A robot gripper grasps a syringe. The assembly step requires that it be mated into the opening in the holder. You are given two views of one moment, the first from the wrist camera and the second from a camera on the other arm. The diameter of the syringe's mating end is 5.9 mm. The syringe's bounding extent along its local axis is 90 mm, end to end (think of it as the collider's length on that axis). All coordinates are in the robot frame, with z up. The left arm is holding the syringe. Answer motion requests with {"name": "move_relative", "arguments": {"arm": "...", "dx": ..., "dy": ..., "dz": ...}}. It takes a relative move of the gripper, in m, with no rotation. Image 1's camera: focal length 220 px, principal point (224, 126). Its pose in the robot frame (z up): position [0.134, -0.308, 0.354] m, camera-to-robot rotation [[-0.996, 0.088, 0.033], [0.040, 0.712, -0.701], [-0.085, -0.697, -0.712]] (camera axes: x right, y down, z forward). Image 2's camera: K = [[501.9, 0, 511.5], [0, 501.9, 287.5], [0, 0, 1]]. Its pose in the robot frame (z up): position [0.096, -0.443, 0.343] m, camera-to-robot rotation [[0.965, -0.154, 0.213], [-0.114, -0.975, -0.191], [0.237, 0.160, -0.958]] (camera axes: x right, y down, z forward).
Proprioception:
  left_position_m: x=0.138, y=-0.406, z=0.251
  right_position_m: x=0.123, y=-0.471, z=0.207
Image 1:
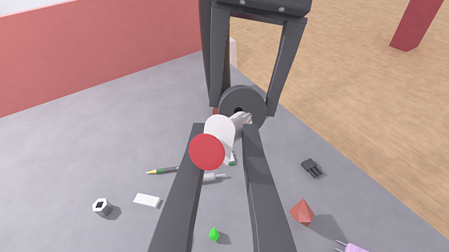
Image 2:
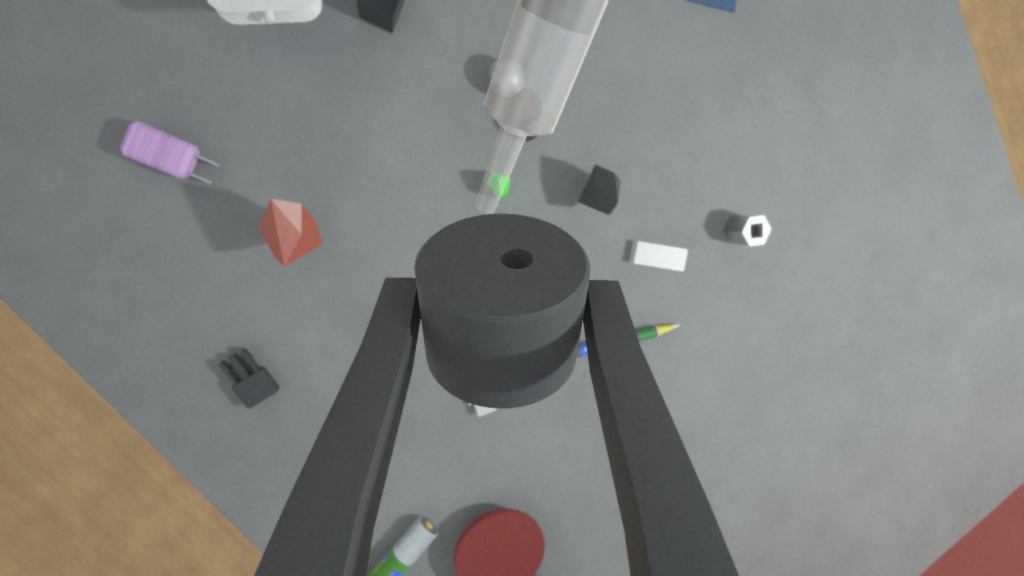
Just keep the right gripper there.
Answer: {"name": "move_relative", "arguments": {"arm": "right", "dx": 0.000, "dy": 0.000, "dz": 0.000}}

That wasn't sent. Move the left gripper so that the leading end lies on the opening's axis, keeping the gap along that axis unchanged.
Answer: {"name": "move_relative", "arguments": {"arm": "left", "dx": 0.008, "dy": 0.000, "dz": 0.001}}
